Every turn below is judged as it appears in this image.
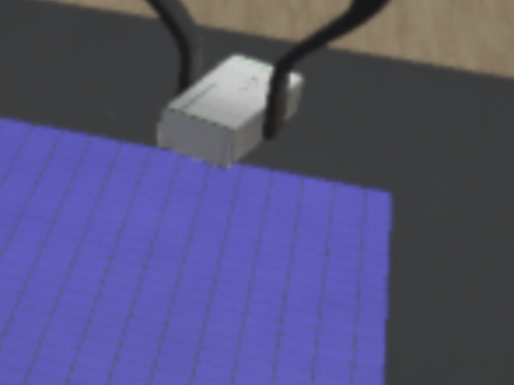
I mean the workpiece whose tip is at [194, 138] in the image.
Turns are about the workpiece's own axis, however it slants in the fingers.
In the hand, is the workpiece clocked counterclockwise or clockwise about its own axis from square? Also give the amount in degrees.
clockwise, 4.4°
